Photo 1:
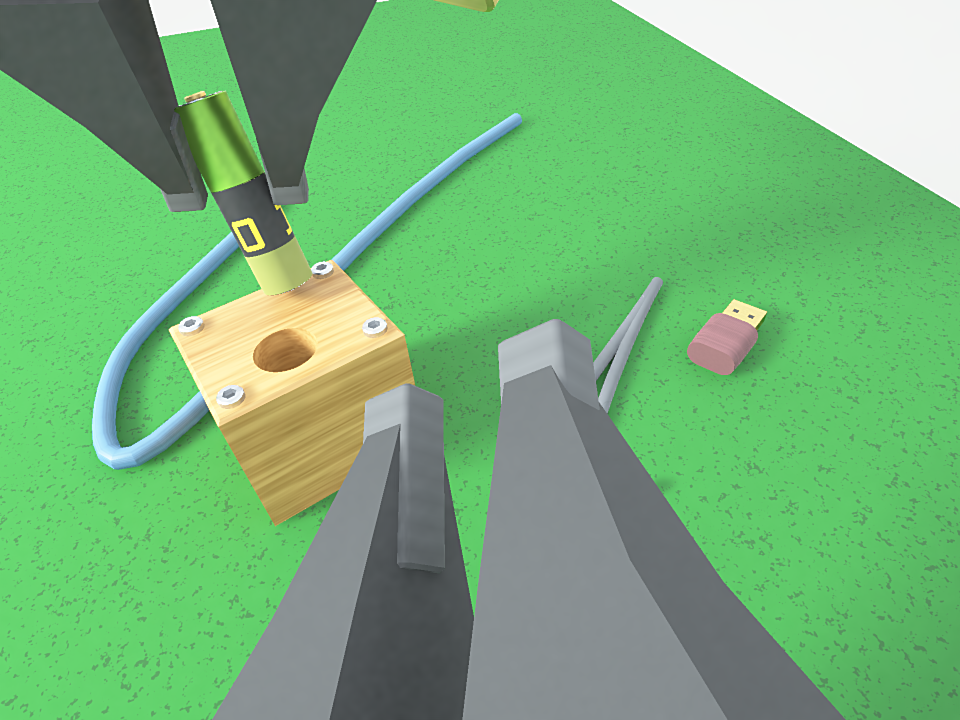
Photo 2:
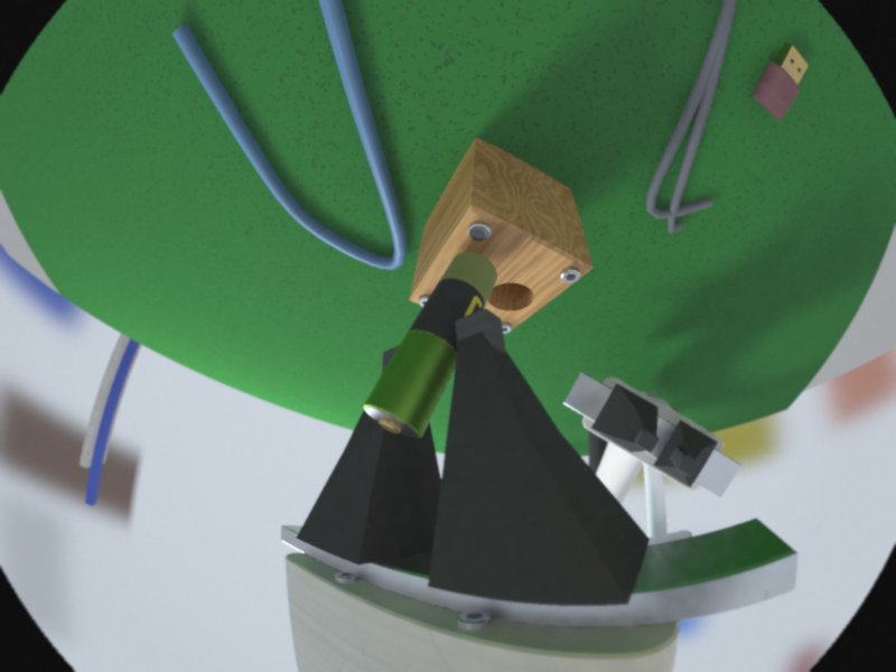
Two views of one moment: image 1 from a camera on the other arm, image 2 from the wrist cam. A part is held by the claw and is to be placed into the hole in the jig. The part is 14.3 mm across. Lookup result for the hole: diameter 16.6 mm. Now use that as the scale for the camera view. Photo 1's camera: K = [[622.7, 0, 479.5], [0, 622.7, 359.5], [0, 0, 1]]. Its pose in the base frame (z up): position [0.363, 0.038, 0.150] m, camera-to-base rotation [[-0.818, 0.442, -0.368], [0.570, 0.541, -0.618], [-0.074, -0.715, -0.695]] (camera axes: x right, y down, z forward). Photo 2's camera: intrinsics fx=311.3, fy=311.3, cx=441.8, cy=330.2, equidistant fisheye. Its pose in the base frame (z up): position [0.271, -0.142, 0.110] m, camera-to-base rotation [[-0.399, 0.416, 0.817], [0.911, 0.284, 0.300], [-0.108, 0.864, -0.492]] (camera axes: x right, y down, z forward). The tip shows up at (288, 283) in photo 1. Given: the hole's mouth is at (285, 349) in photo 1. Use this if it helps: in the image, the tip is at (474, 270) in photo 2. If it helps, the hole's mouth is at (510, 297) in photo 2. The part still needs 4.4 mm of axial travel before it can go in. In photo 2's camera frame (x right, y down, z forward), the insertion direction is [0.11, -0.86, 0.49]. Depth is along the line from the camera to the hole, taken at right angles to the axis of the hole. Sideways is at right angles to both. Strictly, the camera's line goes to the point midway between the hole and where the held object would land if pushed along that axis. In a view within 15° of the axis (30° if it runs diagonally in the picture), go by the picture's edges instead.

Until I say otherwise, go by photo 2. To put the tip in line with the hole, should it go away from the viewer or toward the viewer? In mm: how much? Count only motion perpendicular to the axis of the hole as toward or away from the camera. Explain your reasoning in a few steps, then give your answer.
Photo 2: tip at (474, 270), hole at (510, 297)
Photo 1: tip at (288, 283), hole at (285, 349)
Let g be the gap along the axis, d the offset away from photo 2's camera, and s the offset to the right in photo 2
s ≈ -11.6 mm
In photo 2 it looks -8.2 mm out along the axis: 0.81 g + 0.59 d + 0.04 s = -8.2
In photo 1 it looks 16.7 mm out along the axis: 0.78 g - 0.4 d - 0.49 s = 16.7
Solving: g = 4.3 mm, d = -19.1 mm
So: 19.1 mm away

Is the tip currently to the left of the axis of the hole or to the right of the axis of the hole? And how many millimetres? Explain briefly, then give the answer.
Tip at (474, 270), hole at (510, 297)
Gap along the axis ≈ 4.4 mm
Pushed straight in, it lands at (475, 259)
Its miss has a component of 35.6 px to the left
Scale that way ≈ 3.06 px/mm
Offset = 35.6 / 3.06 = 11.6 mm
So: 11.6 mm left

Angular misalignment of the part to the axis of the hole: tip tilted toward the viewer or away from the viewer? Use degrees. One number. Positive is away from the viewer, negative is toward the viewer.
7

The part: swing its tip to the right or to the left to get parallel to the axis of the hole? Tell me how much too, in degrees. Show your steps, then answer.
Tip at (474, 270)
50 mm back along its center line: (391, 423)
If it were straight, that would be at (460, 446)
The difference has a component of 67.1 px to the left
At about 4.53 px/mm, that's 67.1 / 4.53 = 14.8 mm
Its back end leans asin(14.8 / 50) = 17° that way, so its tip points to the right
So: 17 deg left
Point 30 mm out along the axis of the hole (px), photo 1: (246, 252)
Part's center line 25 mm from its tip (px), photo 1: (246, 198)
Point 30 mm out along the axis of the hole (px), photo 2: (510, 378)
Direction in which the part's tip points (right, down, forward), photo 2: [0.41, -0.75, 0.51]
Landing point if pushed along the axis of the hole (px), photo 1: (293, 296)

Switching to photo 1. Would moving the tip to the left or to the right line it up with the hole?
Left

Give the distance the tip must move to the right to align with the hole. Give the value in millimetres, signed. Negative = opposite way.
-6.9

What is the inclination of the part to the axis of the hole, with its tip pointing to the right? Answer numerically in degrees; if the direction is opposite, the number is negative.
6

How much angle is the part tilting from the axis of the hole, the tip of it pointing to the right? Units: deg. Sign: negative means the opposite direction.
6
